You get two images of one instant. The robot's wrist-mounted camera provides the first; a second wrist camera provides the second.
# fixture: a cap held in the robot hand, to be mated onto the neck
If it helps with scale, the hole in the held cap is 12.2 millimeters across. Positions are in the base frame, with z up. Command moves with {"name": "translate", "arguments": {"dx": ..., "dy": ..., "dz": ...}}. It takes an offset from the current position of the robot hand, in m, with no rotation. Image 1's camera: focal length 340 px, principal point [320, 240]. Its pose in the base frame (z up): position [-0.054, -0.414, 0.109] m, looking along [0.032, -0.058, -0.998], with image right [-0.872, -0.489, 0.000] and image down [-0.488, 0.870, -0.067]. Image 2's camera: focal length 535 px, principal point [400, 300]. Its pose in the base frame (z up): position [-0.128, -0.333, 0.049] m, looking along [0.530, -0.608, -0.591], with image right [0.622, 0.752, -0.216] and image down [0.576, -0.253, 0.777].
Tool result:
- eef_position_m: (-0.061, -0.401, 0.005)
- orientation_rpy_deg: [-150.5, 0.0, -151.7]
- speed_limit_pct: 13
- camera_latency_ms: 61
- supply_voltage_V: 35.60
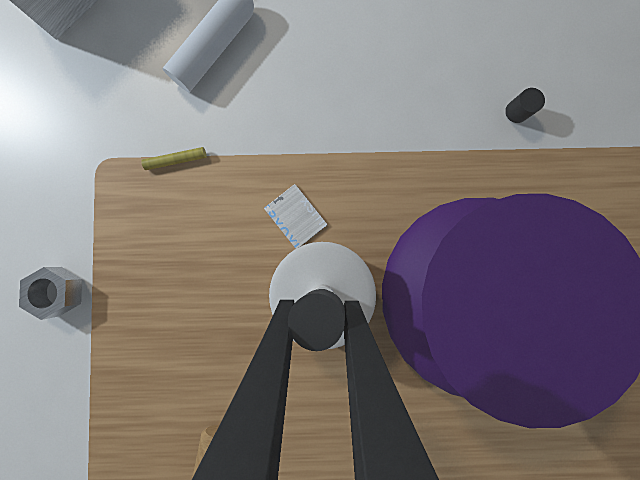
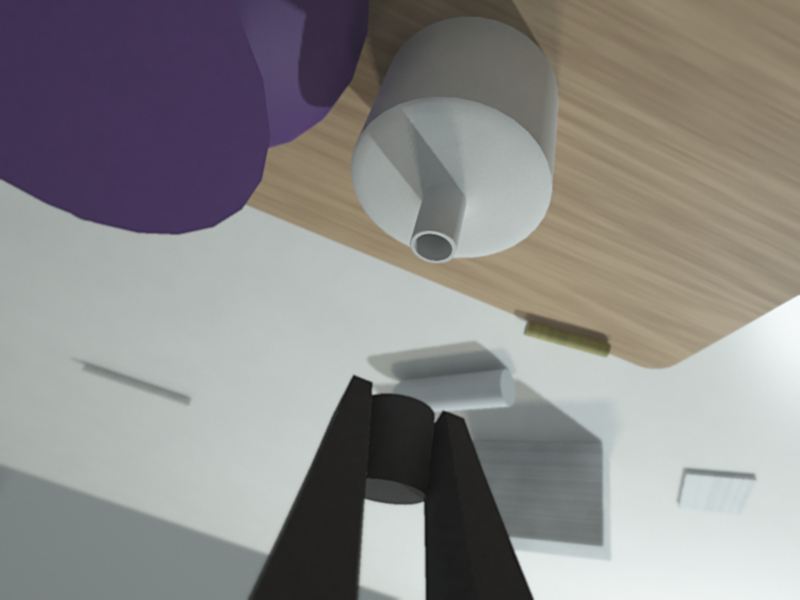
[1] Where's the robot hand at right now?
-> (-0.061, -0.401, 0.005)

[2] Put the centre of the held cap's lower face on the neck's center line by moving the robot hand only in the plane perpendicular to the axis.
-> {"name": "translate", "arguments": {"dx": -0.001, "dy": 0.000, "dz": 0.000}}
